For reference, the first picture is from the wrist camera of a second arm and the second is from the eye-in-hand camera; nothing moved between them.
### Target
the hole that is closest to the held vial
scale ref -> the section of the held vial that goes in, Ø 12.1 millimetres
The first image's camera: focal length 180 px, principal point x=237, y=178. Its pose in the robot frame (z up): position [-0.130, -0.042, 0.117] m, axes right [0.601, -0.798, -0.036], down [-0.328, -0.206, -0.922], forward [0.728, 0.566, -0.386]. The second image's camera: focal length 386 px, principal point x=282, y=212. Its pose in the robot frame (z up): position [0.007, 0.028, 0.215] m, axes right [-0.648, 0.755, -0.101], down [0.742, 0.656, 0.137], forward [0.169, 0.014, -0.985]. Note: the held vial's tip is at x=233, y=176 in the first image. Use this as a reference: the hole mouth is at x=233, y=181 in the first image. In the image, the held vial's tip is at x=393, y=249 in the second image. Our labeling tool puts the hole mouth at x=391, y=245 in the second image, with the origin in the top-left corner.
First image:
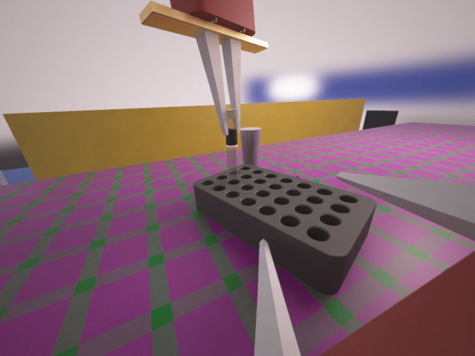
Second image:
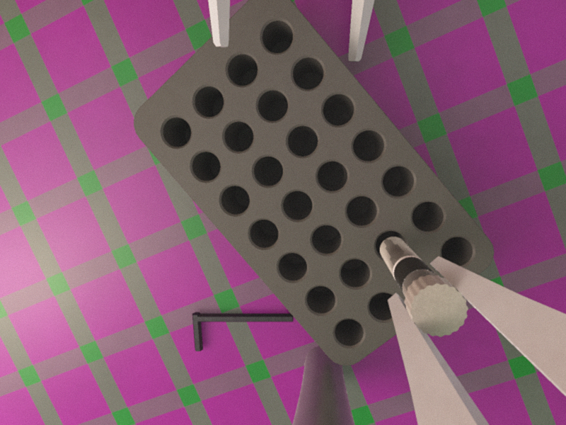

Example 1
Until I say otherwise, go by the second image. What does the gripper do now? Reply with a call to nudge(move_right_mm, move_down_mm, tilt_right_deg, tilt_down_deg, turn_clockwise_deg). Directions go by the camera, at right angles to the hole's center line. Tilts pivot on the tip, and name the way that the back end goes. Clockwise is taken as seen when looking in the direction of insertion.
nudge(0.2, -0.2, 0, 0, 0)
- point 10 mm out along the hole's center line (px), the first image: x=232, y=173
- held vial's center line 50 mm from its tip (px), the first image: x=231, y=132
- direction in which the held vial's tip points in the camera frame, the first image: [0.03, 0.92, 0.39]
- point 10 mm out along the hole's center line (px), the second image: x=395, y=250
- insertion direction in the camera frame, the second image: [0.10, -0.14, 0.99]
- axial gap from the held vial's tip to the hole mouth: 6.2 mm
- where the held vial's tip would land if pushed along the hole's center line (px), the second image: x=390, y=246
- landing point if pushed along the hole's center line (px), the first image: x=233, y=181
